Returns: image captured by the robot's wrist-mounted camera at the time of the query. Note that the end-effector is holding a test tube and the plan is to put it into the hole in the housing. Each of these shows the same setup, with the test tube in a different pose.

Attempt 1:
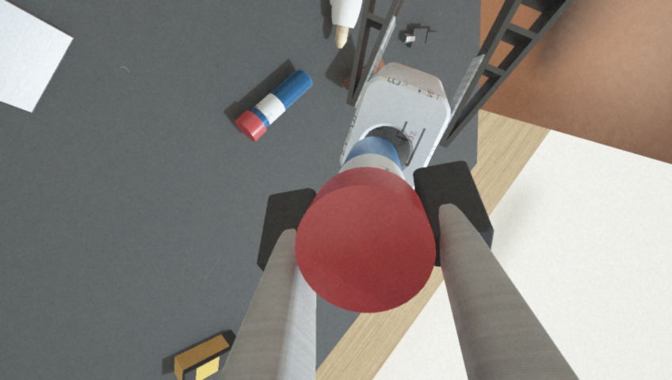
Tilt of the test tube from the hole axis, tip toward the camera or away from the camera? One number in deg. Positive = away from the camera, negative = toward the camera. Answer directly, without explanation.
11

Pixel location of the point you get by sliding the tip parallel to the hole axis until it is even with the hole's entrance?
(376, 152)

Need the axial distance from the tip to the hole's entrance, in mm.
9

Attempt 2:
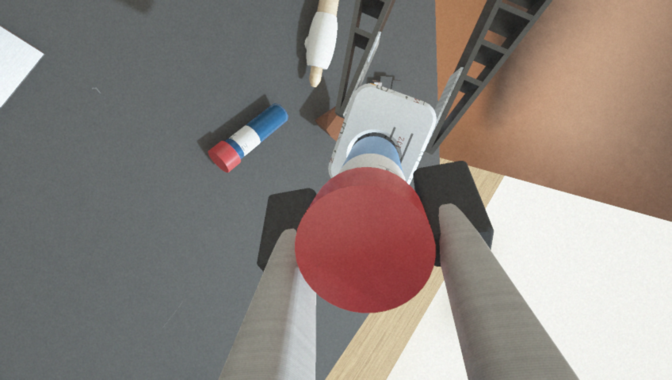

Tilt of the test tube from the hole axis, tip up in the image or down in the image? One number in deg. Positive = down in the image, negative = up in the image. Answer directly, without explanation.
0

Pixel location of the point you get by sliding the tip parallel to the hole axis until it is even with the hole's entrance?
(373, 156)

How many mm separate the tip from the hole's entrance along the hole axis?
Unclear from nearly end-on: probably 6 to 19 mm. A look from the side would help.

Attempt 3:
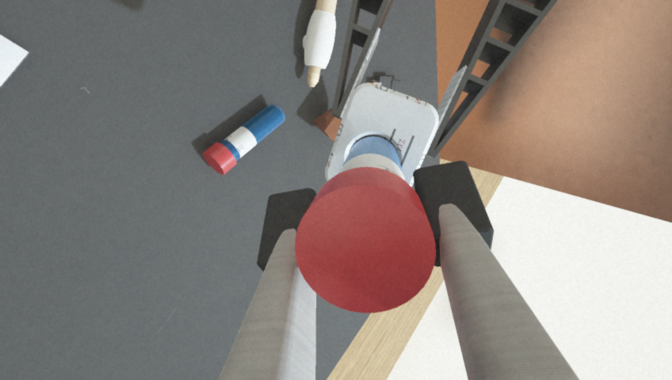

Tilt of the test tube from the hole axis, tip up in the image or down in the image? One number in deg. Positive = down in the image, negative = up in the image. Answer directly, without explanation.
0

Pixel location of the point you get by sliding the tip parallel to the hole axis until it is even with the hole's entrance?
(372, 160)

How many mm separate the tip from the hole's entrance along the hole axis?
Unclear from nearly end-on: probably 0 to 12 mm. A look from the side would help.

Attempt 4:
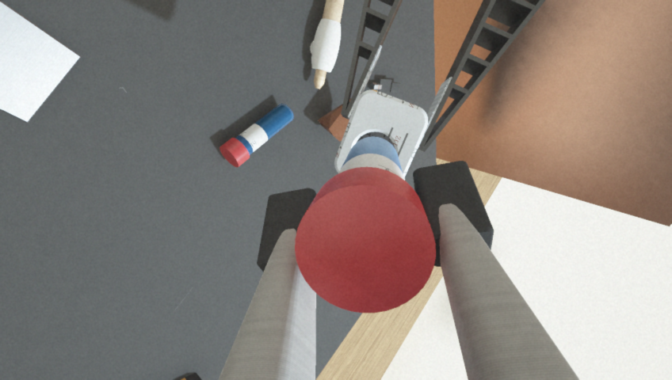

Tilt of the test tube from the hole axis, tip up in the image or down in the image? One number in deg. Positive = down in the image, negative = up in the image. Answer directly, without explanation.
0

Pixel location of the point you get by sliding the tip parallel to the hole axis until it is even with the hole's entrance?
(374, 148)

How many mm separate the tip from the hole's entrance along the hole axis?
Unclear from nearly end-on: probably 26 to 41 mm. A look from the side would help.

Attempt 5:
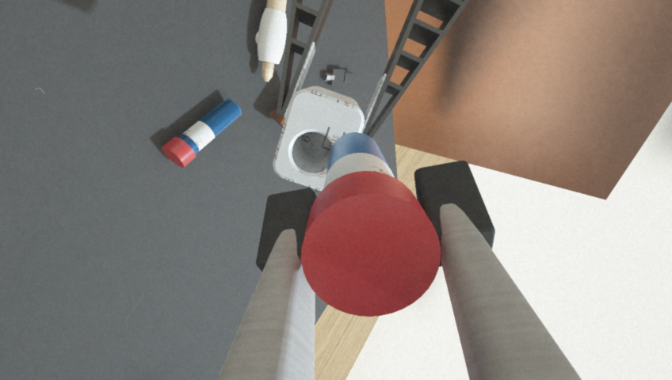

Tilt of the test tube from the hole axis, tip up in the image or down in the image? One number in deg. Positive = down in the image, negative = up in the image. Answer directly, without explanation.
0

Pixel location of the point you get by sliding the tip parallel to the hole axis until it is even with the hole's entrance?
(352, 143)

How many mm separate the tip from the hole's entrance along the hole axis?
Unclear from nearly end-on: probably 22 to 37 mm. A look from the side would help.

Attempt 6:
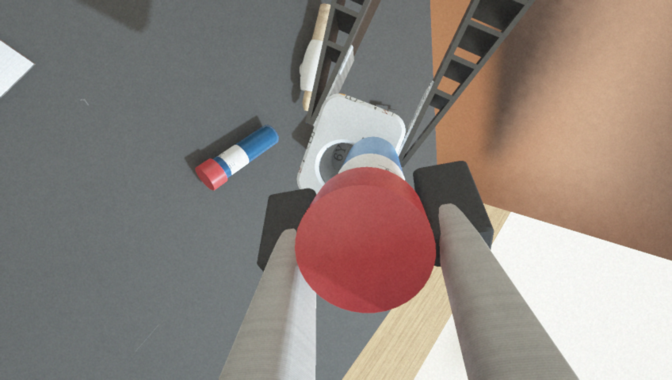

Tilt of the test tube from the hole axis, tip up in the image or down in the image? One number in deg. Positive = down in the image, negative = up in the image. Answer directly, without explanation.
-6

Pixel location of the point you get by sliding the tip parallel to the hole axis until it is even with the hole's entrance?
(373, 160)

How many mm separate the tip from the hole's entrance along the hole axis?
Unclear from nearly end-on: probably 2 to 14 mm. A look from the side would help.
